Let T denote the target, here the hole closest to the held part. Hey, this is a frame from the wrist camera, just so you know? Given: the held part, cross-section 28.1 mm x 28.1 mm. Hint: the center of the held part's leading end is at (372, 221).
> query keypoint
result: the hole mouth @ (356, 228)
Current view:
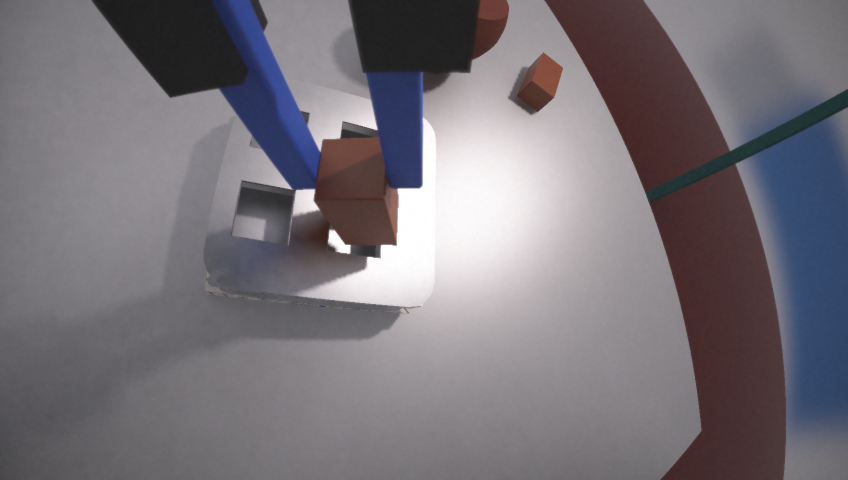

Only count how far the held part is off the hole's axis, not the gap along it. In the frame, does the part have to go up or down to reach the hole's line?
It has to go down in the frame.
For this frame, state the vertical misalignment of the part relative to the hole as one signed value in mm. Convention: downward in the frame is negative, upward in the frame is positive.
+1.0 mm
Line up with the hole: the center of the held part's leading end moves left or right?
left
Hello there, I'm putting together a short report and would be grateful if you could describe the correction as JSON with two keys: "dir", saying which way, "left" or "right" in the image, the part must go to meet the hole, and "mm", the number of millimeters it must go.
{"dir": "left", "mm": 5.1}
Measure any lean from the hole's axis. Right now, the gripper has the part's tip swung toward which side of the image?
Right
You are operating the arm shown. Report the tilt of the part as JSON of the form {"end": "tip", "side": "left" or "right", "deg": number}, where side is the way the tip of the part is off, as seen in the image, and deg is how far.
{"end": "tip", "side": "right", "deg": 29}
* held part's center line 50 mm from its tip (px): (356, 179)
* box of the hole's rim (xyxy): [328, 198, 382, 257]
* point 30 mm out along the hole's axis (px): (375, 211)
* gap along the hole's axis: 12.8 mm
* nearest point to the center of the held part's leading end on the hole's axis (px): (363, 221)
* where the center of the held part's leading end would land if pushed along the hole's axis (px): (364, 227)
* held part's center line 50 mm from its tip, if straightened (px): (414, 186)
